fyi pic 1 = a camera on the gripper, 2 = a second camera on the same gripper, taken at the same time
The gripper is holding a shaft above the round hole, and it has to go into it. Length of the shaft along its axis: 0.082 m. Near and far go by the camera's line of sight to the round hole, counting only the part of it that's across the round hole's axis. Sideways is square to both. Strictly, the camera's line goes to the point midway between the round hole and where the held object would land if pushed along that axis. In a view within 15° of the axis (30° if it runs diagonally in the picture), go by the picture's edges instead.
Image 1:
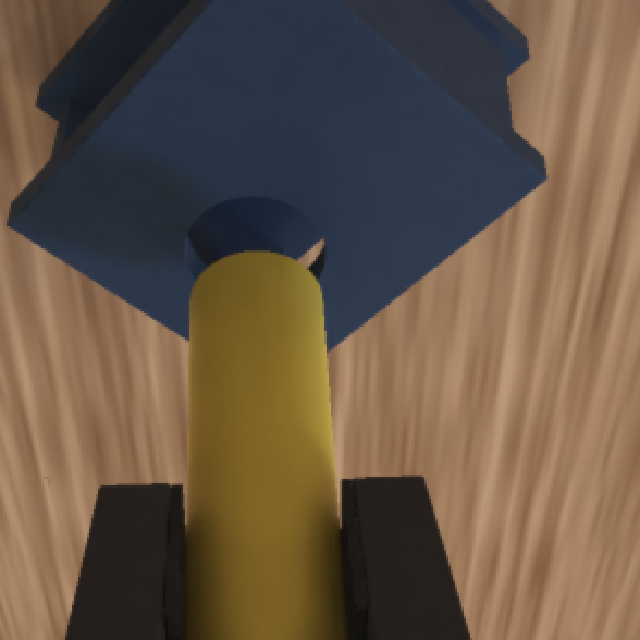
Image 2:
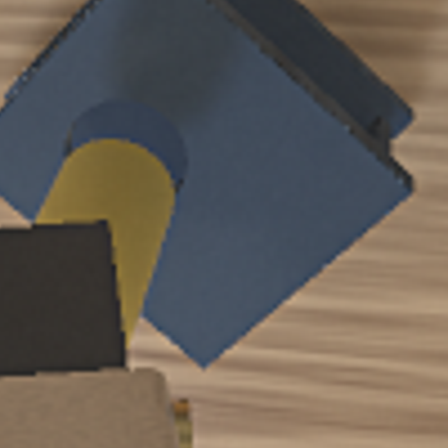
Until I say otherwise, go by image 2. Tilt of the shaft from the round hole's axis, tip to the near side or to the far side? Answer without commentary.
near side
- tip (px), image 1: [256, 303]
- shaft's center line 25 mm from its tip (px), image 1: [260, 437]
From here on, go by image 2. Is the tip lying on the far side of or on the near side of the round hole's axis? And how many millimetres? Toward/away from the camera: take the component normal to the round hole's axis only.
0.3 mm to the far side
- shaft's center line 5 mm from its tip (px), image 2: [109, 208]
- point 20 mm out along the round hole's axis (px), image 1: [248, 352]
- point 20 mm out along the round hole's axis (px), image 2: [98, 213]
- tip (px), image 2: [115, 192]
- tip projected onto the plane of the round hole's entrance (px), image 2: [129, 162]
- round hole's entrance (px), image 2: [125, 158]
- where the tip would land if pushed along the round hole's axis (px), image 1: [259, 250]
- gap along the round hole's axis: 11.2 mm
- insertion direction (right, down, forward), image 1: [0.04, -0.79, 0.61]
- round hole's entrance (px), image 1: [255, 254]
